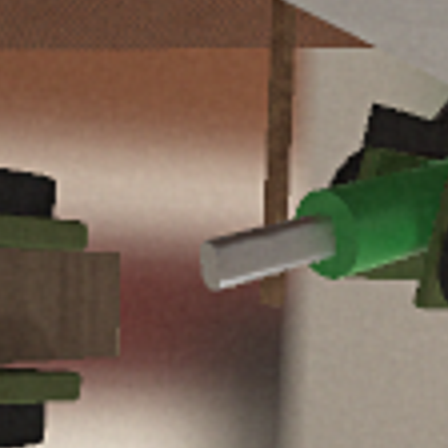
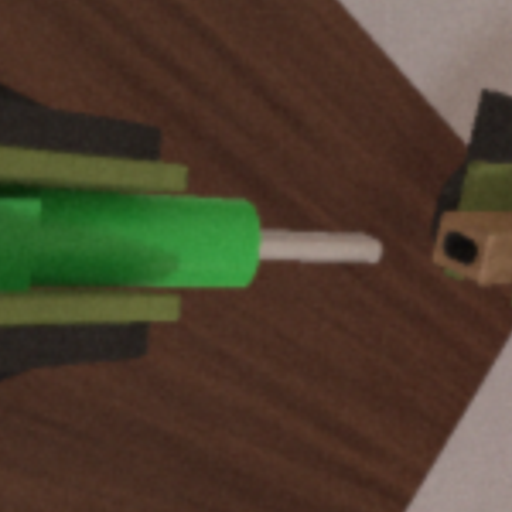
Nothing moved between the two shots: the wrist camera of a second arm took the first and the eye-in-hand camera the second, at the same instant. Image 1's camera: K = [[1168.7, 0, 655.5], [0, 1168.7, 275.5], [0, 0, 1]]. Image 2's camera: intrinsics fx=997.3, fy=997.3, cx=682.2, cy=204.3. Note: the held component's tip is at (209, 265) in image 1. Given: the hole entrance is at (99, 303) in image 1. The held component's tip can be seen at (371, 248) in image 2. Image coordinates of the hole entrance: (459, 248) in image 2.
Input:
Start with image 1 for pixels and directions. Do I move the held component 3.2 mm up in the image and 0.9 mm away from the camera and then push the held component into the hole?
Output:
No. That move goes the wrong way. Swing the held component's back end 13.5 degrees down in the image, pivoting on its leading end. Roll it 3.6 degrees clockwise, as seen from its back end. Shift the held component 3.2 mm down in the image and 0.9 mm away from the camera. Then guide it straight in.

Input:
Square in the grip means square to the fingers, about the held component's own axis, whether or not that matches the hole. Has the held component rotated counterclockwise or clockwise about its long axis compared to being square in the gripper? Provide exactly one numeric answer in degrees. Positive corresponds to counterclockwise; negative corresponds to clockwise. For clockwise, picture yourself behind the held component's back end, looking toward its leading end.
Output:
-14.2
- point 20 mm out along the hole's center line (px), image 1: (293, 301)
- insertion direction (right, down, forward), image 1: [-0.49, -0.01, -0.87]
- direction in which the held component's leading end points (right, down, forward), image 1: [-0.49, 0.22, -0.84]
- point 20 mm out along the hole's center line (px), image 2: (310, 253)
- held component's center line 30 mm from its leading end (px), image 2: (42, 236)
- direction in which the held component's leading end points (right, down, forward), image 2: [0.70, 0.06, 0.72]
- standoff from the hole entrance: 9.7 mm
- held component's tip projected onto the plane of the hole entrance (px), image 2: (438, 246)
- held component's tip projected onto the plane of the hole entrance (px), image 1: (106, 263)

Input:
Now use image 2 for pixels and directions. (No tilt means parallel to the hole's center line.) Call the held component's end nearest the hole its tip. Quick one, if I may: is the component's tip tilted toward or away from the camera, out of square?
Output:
Toward

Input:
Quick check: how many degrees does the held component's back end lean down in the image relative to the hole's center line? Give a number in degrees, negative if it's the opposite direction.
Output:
-3.7

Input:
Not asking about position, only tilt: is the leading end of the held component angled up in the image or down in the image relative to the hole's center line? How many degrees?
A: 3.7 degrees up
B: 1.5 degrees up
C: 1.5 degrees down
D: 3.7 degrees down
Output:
D
